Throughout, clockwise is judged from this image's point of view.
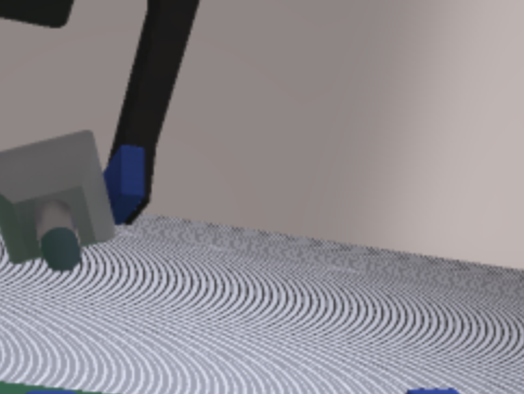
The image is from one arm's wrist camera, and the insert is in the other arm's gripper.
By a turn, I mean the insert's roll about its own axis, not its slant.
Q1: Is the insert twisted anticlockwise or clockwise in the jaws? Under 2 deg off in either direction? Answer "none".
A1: anticlockwise
